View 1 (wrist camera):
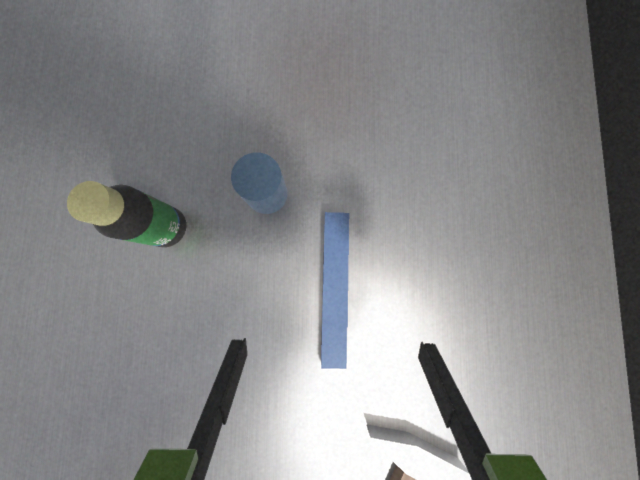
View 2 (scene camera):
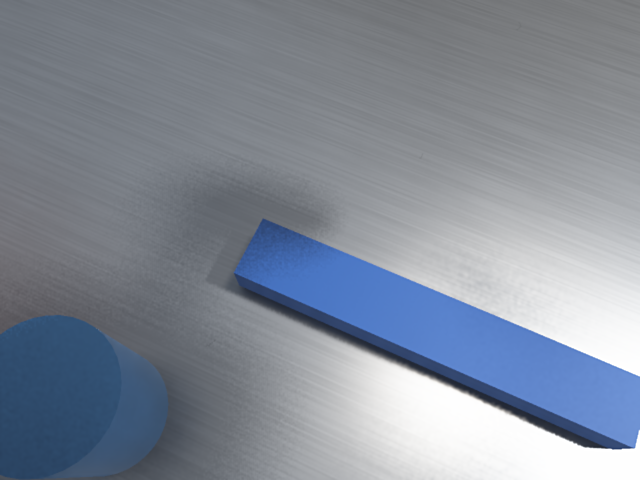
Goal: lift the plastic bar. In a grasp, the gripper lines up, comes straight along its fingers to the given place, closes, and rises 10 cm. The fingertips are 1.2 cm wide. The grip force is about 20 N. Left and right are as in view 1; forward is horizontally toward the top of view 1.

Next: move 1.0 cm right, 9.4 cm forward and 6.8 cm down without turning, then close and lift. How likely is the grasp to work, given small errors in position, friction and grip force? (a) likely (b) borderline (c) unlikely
c

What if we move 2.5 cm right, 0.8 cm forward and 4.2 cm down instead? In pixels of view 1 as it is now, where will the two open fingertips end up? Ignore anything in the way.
(295, 321) and (431, 323)

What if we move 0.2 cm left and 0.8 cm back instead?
(242, 359) and (415, 362)

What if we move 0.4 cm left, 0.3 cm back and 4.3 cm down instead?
(255, 336) and (392, 339)

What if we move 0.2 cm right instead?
(250, 346) and (422, 349)

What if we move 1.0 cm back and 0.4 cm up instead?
(244, 366) and (422, 369)

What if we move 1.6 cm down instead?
(253, 340) and (410, 342)

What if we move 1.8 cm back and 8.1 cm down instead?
(269, 345) and (386, 347)
